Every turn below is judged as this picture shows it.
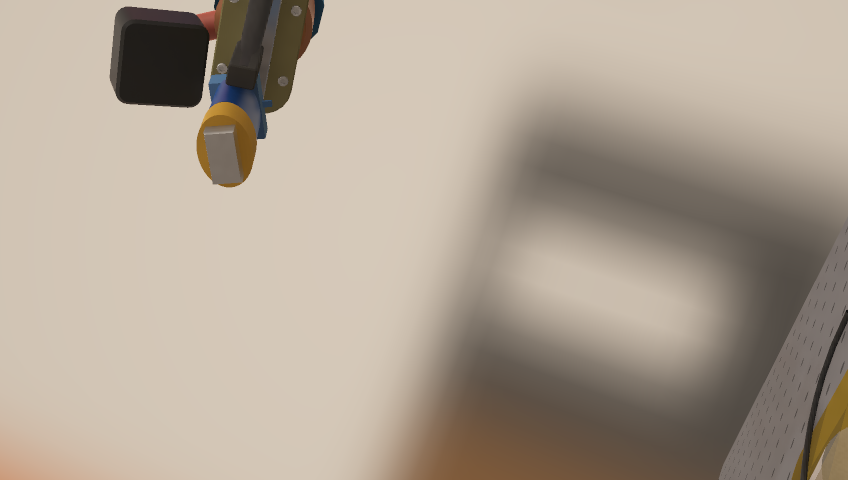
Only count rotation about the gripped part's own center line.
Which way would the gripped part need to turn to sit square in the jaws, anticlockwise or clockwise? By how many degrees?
clockwise, 17°

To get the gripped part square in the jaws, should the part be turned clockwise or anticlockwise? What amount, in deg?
clockwise, 17°
